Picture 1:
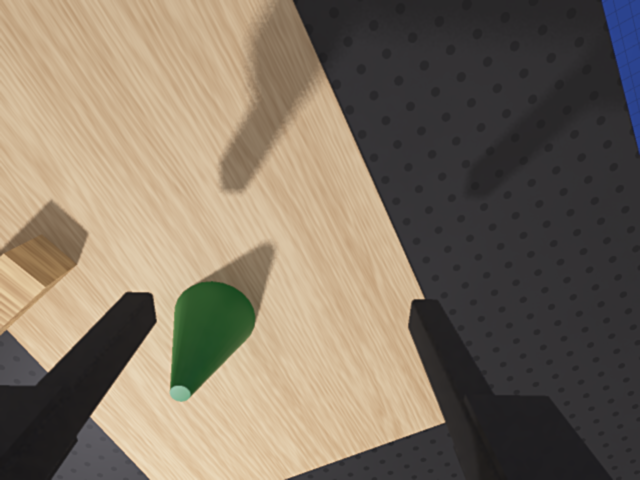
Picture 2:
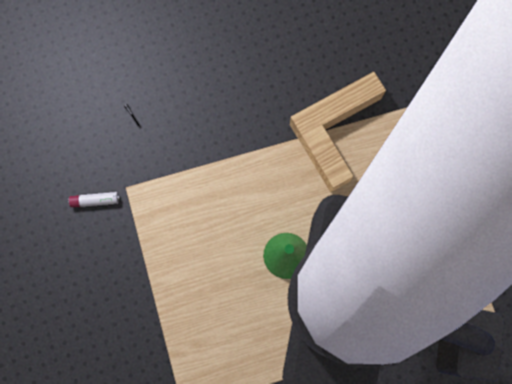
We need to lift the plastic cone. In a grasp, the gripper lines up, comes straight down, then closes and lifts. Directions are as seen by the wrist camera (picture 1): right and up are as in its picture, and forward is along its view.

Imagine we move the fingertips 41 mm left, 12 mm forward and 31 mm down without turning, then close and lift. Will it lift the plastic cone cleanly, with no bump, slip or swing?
Yes.
